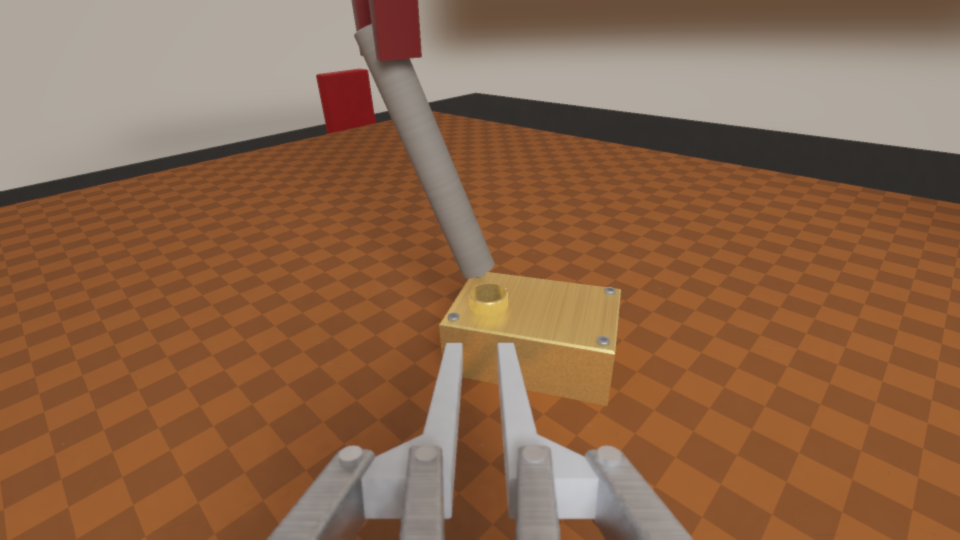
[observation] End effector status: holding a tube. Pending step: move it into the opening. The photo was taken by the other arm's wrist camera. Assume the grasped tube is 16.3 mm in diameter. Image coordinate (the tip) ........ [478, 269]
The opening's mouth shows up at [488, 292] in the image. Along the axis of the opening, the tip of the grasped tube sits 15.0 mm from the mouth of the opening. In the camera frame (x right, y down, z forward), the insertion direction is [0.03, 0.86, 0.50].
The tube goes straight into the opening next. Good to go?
No. Tilt the tube's tail end 19° to the right and 4° nearer to the camera, pivoting on its tip. Shift the tube 4.4 mm to the right and 2.3 mm further from the camera. Then slide it straight in.
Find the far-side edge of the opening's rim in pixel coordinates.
[487, 283]
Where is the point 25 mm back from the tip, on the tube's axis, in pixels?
[458, 222]
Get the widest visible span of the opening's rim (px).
33
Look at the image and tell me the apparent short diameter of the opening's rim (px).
18
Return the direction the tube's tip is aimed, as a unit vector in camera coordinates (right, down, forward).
[0.36, 0.84, 0.41]
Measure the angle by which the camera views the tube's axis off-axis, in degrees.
66
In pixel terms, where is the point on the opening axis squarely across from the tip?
[487, 266]
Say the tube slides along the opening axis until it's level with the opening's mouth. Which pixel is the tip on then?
[479, 295]
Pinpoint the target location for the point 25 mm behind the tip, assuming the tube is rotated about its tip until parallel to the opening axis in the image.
[476, 220]
